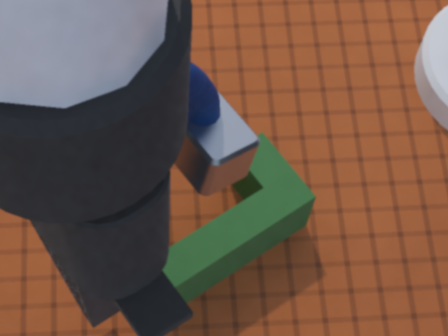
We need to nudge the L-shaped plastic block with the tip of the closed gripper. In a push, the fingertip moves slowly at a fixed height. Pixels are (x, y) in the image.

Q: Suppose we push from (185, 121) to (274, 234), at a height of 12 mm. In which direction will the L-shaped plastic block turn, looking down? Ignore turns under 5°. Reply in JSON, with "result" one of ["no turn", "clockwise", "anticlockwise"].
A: {"result": "clockwise"}
